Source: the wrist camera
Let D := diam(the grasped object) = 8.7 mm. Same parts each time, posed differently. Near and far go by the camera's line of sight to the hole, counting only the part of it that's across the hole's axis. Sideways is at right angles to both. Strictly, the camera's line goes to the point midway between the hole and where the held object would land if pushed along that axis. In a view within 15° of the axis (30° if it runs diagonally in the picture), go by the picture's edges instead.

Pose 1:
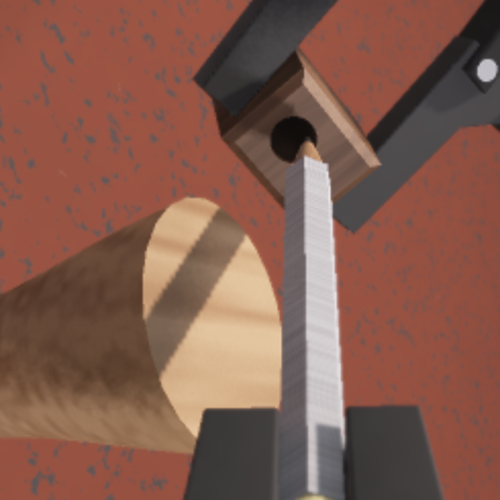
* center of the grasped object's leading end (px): (307, 138)
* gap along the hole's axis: 4.5 mm

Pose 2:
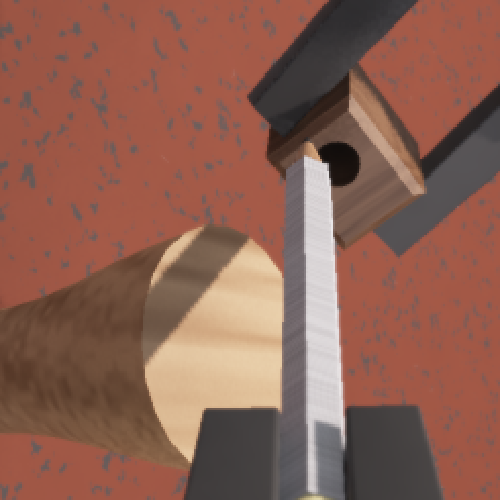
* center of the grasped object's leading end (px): (307, 138)
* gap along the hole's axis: 2.5 mm

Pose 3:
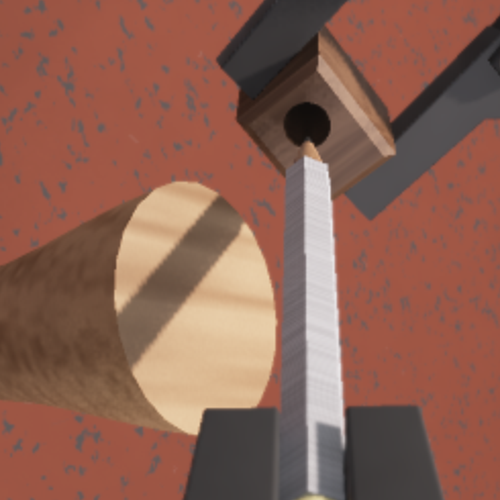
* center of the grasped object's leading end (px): (307, 138)
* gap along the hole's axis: 7.2 mm

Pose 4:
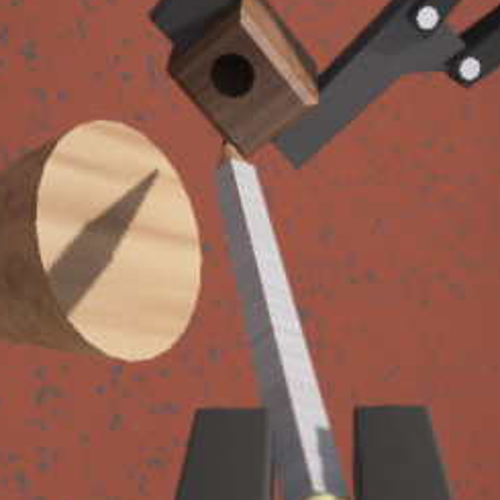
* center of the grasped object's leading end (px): (225, 141)
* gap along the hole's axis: 29.2 mm

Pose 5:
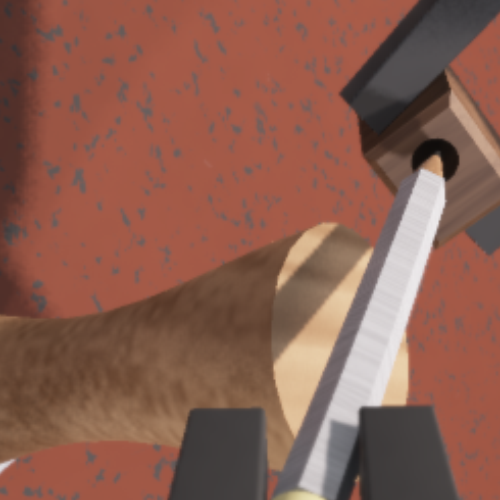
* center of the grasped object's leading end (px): (437, 152)
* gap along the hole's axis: 1.0 mm

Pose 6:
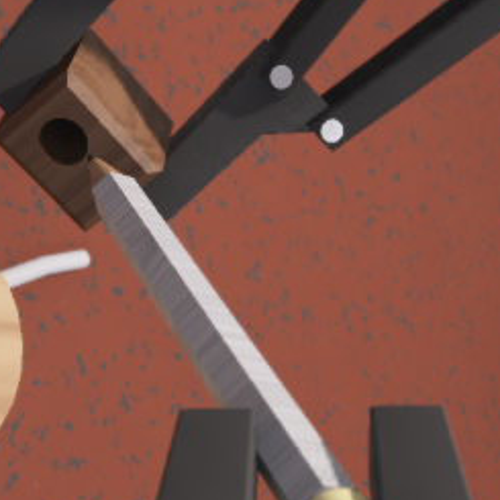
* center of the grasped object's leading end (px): (89, 155)
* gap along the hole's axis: 6.8 mm
